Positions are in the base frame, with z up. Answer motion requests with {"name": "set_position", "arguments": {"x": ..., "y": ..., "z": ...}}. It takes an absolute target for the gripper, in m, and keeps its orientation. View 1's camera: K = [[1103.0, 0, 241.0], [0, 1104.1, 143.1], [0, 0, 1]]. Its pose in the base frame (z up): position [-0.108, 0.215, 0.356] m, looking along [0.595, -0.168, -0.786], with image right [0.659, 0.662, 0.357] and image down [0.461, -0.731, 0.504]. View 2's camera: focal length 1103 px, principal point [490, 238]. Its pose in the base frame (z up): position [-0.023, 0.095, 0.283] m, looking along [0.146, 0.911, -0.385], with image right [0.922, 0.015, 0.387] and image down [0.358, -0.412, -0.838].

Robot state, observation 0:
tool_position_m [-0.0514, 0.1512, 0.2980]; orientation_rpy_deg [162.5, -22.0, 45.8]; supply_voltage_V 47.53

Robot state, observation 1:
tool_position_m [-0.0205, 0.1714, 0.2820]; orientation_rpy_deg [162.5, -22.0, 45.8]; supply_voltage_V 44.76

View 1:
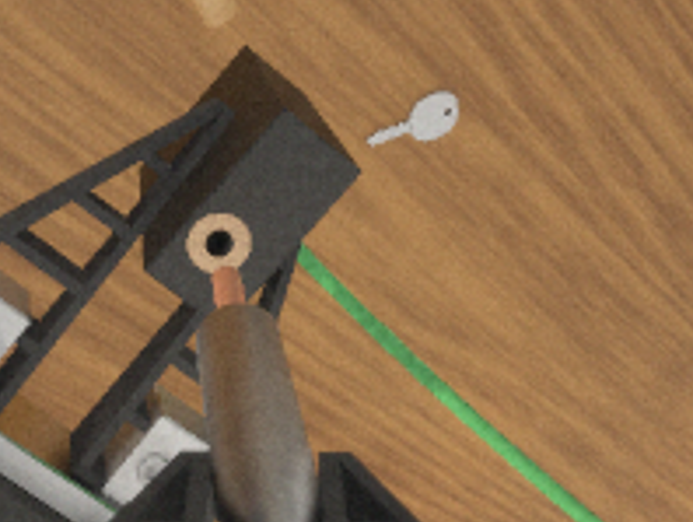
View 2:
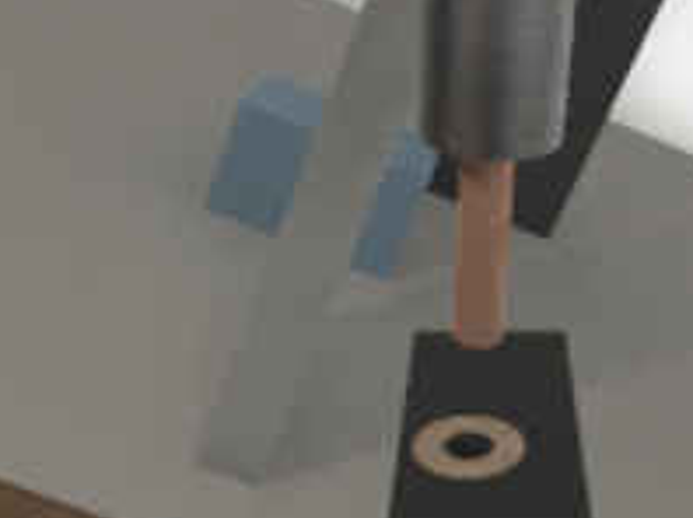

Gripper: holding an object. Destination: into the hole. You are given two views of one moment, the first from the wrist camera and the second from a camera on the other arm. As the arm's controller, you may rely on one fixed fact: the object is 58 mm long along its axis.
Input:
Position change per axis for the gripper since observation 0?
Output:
[0.0309, 0.0202, -0.0160]
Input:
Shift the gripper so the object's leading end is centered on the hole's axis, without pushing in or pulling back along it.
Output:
{"name": "set_position", "arguments": {"x": -0.0212, "y": 0.1722, "z": 0.2817}}
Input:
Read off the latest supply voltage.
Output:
44.76 V
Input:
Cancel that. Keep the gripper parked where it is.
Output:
{"name": "set_position", "arguments": {"x": -0.0205, "y": 0.1714, "z": 0.2820}}
